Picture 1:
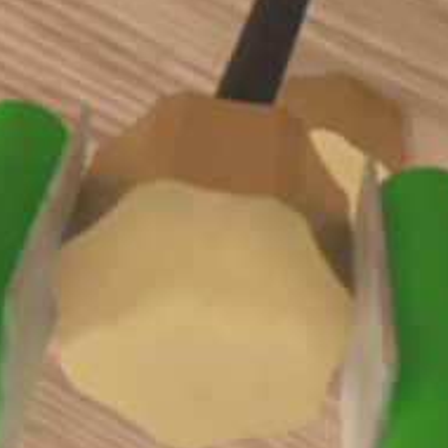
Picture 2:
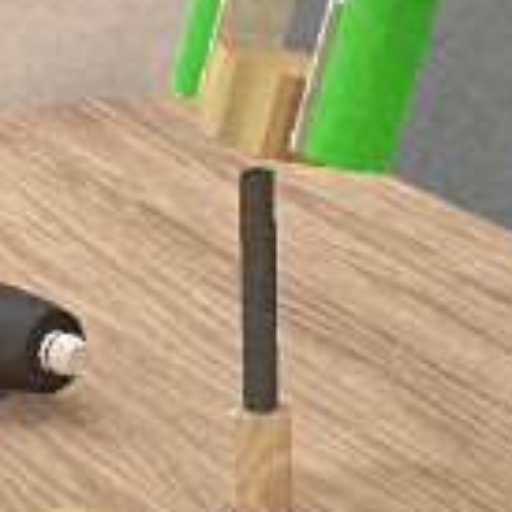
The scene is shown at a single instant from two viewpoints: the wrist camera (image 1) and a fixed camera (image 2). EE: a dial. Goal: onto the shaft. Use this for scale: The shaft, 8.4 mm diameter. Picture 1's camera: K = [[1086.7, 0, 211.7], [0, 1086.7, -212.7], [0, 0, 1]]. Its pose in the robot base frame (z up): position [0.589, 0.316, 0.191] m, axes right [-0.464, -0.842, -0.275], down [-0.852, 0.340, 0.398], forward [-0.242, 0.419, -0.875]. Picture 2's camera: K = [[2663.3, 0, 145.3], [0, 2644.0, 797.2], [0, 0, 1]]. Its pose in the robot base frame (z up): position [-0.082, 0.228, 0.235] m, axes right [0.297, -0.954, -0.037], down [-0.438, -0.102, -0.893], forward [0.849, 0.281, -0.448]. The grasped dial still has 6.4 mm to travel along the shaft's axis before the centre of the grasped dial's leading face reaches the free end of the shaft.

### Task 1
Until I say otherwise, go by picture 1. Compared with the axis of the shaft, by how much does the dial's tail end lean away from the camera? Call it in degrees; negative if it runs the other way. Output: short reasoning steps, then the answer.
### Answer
If it were straight, the dial would be seen about 48° from end-on
It's seen about 34° from end-on
Its tail end leans 48 - 34 = 14° toward the camera, so its leading end points away from the camera
Answer: -14

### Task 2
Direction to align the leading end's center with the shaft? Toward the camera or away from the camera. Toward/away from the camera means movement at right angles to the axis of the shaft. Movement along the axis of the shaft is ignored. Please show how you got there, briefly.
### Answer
Picture 1: leading end at (214,211), shaft at (214,177)
Picture 2: leading end at (264,143), shaft at (256,171)
Let g be the gap along the axis, d the offset away from picture 1's camera, and s the offset to the right in picture 1
s ≈ 1.5 mm
In picture 1 it looks 3.7 mm out along the axis: 0.72 g + 0.69 d = 3.7
In picture 2 it looks 6.1 mm out along the axis: 0.97 g - 0.12 d - 0.2 s = 6.1
Solving: g = 6.4 mm, d = -1.3 mm
Answer: away

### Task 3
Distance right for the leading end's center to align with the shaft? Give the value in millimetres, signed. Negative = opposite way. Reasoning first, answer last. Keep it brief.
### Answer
Leading end at (214,211), shaft at (214,177)
Gap along the axis ≈ 6.4 mm
Pushed straight on, it lands at (228,174)
Its miss has a component of 11.8 px right
Scale that way ≈ 7.85 px/mm
Offset = 11.8 / 7.85 = 1.5 mm
Answer: -1.5

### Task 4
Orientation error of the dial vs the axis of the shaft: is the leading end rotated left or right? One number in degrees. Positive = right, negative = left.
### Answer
-7
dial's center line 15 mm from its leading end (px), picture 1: (203,292)
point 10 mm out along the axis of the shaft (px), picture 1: (192,236)
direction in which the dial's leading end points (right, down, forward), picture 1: [0.09, -0.21, 0.97]
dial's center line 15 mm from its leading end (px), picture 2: (281,79)
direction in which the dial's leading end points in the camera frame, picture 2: [-0.24, 0.87, 0.42]
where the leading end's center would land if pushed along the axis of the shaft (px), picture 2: (265,171)

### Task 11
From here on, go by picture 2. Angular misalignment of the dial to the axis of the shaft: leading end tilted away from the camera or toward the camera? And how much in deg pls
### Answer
toward, 1 degree

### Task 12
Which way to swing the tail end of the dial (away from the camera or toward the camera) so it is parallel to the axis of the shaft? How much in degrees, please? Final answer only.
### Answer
toward, 1 degree
